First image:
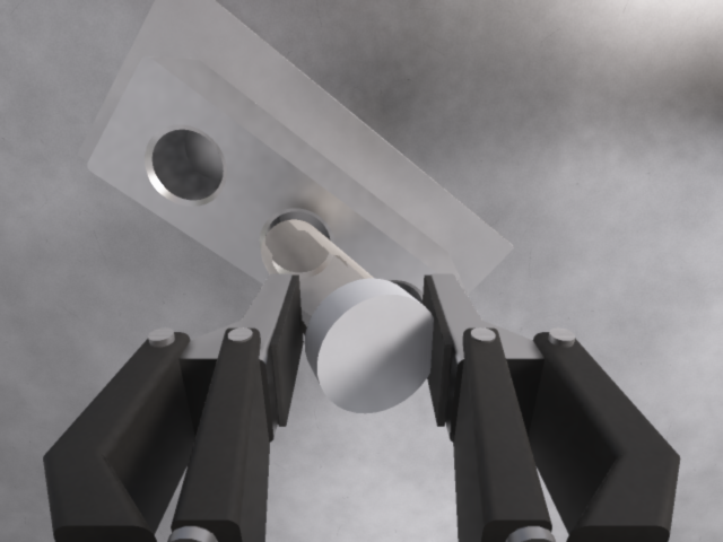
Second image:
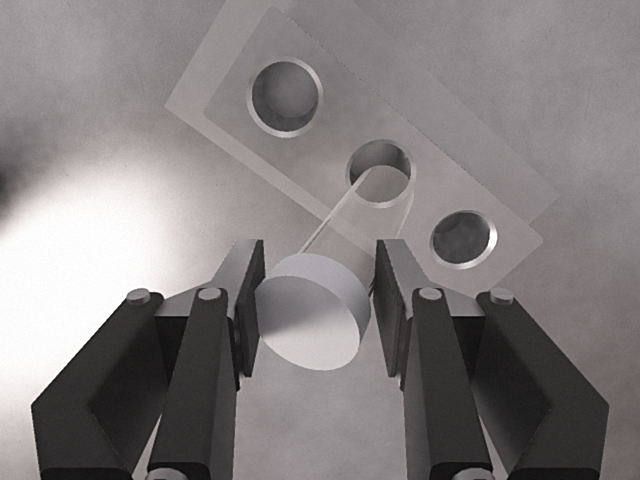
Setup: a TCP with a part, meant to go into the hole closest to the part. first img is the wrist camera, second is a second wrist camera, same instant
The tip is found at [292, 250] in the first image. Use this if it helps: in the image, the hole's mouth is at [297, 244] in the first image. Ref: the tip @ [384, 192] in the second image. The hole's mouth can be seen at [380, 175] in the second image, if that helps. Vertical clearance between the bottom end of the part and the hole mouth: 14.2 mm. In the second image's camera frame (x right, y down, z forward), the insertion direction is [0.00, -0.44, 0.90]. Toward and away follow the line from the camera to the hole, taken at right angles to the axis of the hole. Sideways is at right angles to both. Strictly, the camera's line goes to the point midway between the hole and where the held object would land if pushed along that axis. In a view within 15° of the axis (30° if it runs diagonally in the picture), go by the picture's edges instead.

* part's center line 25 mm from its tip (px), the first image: [309, 270]
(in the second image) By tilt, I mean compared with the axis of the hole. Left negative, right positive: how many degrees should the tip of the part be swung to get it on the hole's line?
-21°
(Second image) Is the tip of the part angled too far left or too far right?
Too far right
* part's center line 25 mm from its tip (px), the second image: [368, 218]
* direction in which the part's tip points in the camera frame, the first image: [-0.36, -0.32, 0.87]
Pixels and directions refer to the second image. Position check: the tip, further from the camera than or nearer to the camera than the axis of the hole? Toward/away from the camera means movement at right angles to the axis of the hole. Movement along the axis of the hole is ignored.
further
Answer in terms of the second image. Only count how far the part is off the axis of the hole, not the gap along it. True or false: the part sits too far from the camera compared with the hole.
True
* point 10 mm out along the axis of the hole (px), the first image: [294, 253]
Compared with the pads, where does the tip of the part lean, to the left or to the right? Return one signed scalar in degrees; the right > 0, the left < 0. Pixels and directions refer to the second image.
21
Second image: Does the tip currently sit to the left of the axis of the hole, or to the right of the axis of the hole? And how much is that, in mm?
1.5 mm left
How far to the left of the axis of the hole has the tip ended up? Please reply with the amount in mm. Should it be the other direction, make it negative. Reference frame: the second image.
1.5
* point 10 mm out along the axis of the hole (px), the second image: [383, 182]
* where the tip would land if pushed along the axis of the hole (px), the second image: [380, 182]
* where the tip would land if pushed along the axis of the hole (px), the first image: [297, 237]
